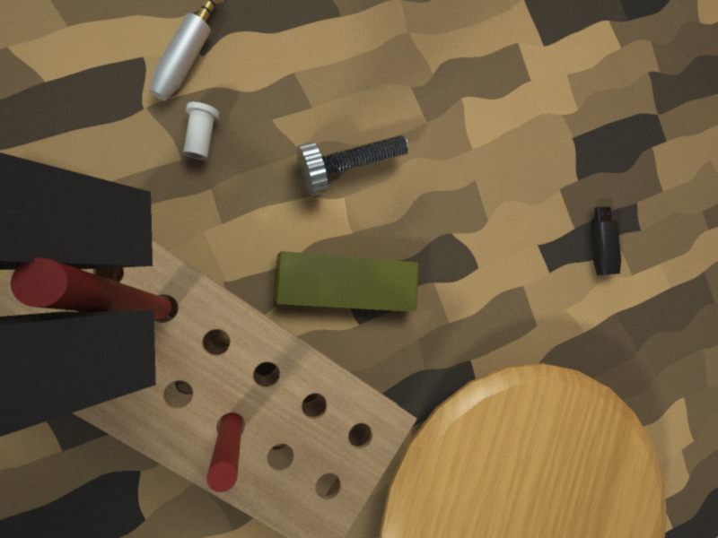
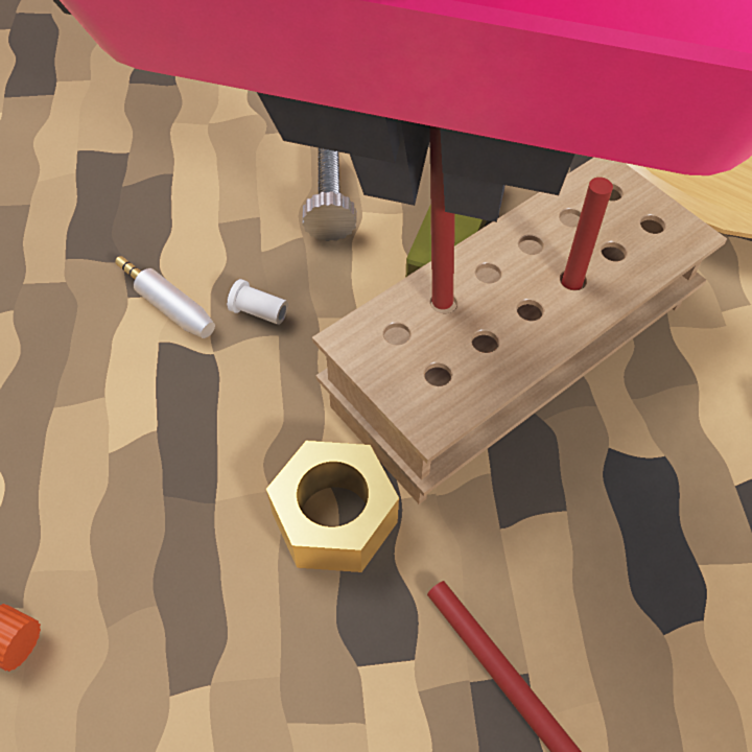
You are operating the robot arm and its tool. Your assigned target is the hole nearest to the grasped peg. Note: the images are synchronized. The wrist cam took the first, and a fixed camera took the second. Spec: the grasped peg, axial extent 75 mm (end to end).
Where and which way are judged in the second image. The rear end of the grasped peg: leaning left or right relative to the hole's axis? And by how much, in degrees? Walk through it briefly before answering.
Tip at (442, 301)
50 mm back along its center line: (442, 173)
If it were straight, that would be at (456, 175)
The difference has a component of 13.2 px left
At about 4.1 px/mm, that's 13.2 / 4.1 = 3.2 mm
Its rear end leans asin(3.2 / 50) = 4° that way, so its tip points right
Answer: left, 4 degrees
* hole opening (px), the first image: (163, 308)
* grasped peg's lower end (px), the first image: (159, 307)
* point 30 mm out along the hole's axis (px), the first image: (138, 311)
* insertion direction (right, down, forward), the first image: [-0.24, 0.05, 0.97]
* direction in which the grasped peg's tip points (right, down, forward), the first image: [-0.24, 0.11, 0.96]
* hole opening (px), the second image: (444, 302)
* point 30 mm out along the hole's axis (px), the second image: (451, 232)
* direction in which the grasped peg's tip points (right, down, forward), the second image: [0.06, 0.56, 0.83]
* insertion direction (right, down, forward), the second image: [-0.01, 0.55, 0.84]
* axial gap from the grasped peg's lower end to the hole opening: 1.4 mm
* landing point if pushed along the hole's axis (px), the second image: (442, 304)
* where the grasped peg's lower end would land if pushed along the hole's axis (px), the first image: (160, 307)
